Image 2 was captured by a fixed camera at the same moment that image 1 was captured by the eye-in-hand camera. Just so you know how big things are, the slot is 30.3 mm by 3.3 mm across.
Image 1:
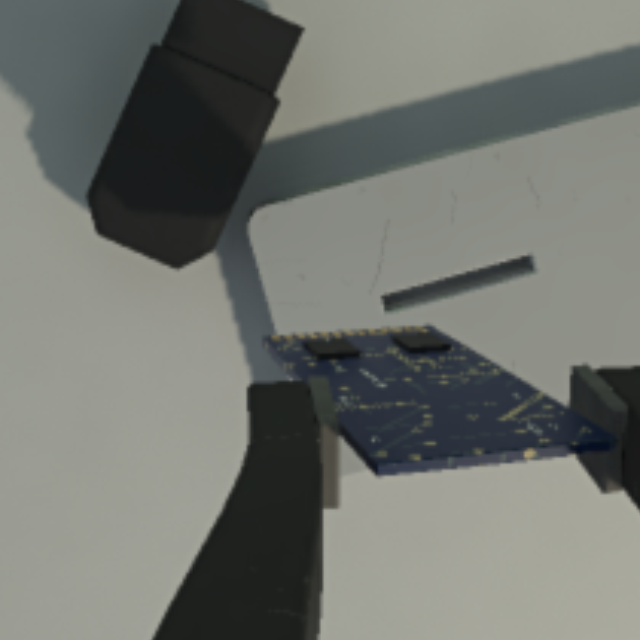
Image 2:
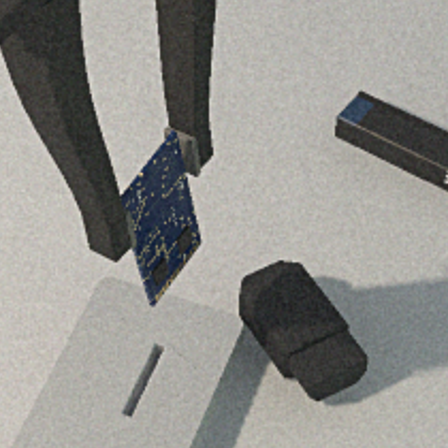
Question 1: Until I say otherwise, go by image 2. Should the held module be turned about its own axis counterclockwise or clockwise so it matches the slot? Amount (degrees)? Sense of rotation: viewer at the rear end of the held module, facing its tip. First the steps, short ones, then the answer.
Across its tip, its midline runs from (151, 306) to (200, 242)
Matched to the slot, that would run from (160, 310) to (191, 238)
So it's rolled about 14° clockwise
Answer: counterclockwise, 14 degrees
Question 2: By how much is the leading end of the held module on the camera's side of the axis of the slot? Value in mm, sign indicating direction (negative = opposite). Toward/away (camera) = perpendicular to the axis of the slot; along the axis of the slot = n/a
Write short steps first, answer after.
Image 2: tip at (176, 274), slot at (144, 379)
Image 1: tip at (347, 335), slot at (458, 283)
Let g be the gap along the axis, d the offset away from image 2's camera, and s the offset to the right in image 2
s ≈ 13.2 mm
In image 2 it looks 34.0 mm out along the axis: 0.54 g + 0.84 d - 0.02 s = 34.0
In image 1 it looks 18.5 mm across the axis (down is positive): 0.99 d - 0.14 s = 18.5
Solving: g = 31.5 mm, d = 20.6 mm
Answer: -20.6
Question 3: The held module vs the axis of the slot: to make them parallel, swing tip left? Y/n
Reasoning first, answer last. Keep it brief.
Tip at (176, 274)
50 mm back along its center line: (155, 195)
If it were straight, that would be at (171, 176)
The difference has a component of 17.9 px left
At about 3.28 px/mm, that's 17.9 / 3.28 = 5.5 mm
Its rear end leans asin(5.5 / 50) = 6° that way, so its tip points right
Answer: yes
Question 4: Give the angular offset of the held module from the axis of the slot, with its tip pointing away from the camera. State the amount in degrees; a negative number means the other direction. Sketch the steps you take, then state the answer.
Tip at (176, 274)
50 mm back along its center line: (155, 195)
If it were straight, that would be at (171, 176)
The difference has a component of 16.5 px towards the camera
At about 2.48 px/mm, that's 16.5 / 2.48 = 6.7 mm
Its rear end leans asin(6.7 / 50) = 8° that way, so its tip points away from the camera
Answer: 8
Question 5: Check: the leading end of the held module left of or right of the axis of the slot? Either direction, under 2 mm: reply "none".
right
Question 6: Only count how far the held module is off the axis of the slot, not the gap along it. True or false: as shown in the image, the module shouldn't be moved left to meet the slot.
False
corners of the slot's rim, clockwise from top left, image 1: (381, 296), (531, 254), (534, 270), (385, 312)
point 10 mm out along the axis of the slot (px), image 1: (468, 292)
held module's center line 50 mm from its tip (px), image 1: (451, 417)
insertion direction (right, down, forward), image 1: [0.03, -0.18, 0.98]
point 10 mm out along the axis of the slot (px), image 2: (142, 363)
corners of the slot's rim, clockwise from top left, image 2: (156, 343), (165, 346), (131, 416), (122, 413)
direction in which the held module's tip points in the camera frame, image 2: [0.19, 0.52, 0.84]
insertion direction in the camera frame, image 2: [0.08, 0.64, 0.77]
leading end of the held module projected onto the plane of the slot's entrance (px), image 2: (178, 327)
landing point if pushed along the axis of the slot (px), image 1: (333, 300)
